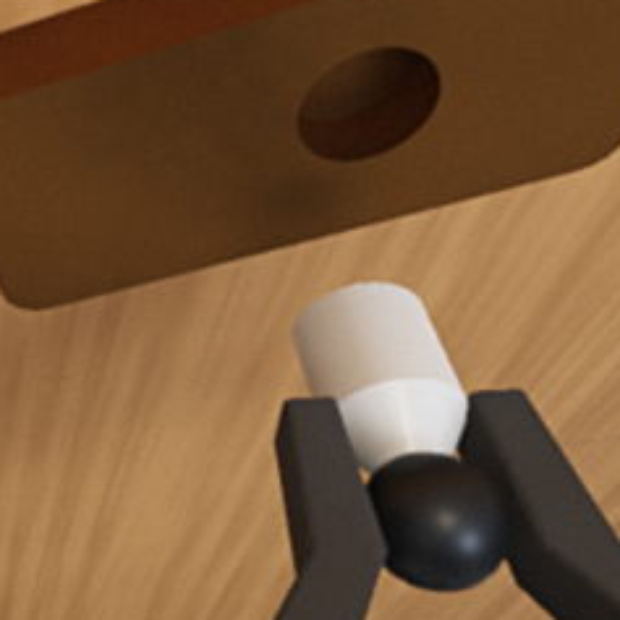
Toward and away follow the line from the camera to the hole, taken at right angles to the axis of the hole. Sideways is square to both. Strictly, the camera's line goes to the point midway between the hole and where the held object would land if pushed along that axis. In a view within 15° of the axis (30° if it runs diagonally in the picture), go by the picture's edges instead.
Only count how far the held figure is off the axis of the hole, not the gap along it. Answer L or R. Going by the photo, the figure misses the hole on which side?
L
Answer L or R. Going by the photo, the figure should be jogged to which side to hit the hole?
R
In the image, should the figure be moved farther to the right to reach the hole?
Yes
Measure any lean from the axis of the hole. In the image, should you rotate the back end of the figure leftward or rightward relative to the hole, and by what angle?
Rightward, 3°
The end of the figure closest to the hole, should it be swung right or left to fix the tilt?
It should be swung left.
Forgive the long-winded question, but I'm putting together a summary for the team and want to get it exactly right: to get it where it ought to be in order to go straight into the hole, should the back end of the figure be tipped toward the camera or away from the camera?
Away
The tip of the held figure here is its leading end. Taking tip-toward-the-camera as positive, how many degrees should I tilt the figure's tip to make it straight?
3 degrees
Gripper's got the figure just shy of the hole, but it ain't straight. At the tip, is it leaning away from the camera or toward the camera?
Away
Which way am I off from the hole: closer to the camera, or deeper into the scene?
Deeper into the scene.
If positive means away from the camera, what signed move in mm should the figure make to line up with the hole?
-25.2 mm
